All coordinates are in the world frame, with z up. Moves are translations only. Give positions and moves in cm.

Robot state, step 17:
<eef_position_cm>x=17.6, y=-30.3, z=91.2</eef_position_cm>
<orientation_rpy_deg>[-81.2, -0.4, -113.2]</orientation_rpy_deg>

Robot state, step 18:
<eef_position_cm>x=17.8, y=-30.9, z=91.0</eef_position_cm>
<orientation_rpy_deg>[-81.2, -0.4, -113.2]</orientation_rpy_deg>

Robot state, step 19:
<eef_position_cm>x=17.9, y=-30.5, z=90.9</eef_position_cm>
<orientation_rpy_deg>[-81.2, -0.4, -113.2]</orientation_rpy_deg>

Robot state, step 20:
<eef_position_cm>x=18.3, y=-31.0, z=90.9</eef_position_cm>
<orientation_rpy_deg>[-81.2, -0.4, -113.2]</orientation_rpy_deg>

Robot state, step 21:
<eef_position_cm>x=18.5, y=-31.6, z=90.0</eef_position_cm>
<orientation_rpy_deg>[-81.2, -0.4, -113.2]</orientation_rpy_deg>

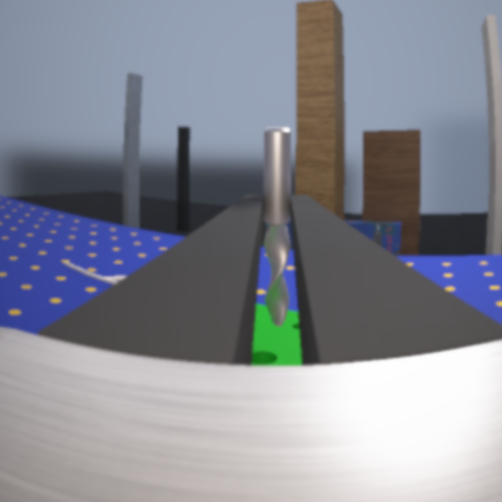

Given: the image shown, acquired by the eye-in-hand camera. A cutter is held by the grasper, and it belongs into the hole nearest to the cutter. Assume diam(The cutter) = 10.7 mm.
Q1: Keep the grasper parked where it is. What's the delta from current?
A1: x=0.0, y=0.0, z=0.0
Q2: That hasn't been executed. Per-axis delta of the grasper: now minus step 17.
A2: x=0.9, y=-1.3, z=-1.2
